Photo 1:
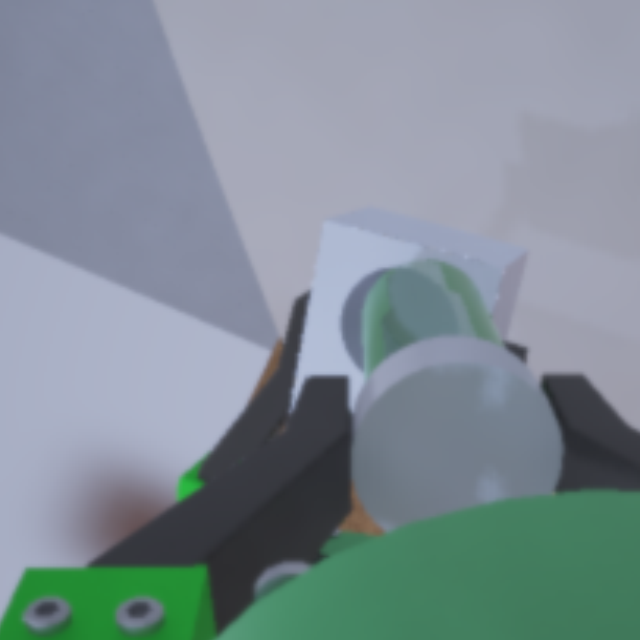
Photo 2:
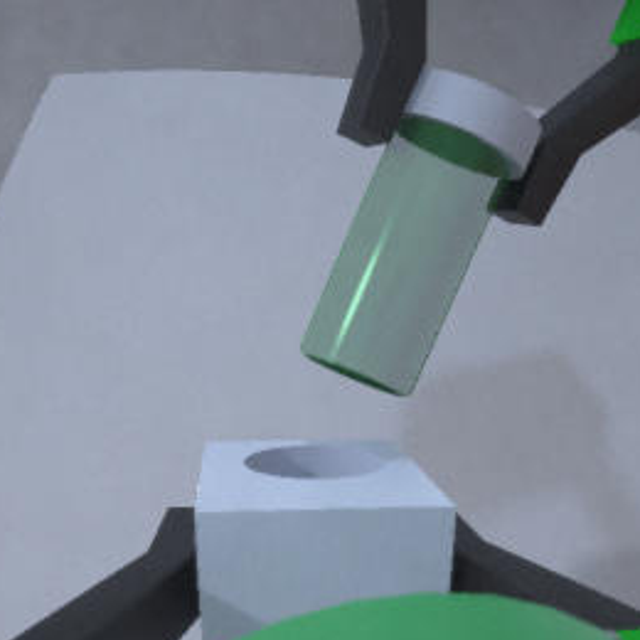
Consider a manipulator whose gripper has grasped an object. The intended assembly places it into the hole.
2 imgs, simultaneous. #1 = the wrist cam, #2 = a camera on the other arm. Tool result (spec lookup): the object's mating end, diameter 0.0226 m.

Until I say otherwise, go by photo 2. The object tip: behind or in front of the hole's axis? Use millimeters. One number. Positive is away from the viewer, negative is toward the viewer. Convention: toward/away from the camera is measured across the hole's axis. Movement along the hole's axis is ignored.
+9
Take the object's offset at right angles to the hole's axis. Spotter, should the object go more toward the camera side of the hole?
Yes
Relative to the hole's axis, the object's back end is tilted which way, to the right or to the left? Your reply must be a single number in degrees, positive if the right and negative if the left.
+22
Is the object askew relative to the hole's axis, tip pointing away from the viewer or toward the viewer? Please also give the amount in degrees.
toward, 1°
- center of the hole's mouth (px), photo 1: (398, 328)
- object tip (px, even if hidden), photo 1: (424, 317)
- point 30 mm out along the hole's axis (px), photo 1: (344, 367)
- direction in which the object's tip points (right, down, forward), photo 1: [-0.13, -0.45, 0.88]
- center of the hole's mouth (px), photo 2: (314, 460)
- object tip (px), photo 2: (353, 375)
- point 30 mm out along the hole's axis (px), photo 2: (316, 292)
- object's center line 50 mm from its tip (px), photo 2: (458, 135)
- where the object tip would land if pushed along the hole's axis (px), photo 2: (352, 450)
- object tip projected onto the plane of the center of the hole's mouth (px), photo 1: (444, 302)
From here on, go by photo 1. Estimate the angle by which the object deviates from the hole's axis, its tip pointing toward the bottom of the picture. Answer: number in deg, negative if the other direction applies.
-7
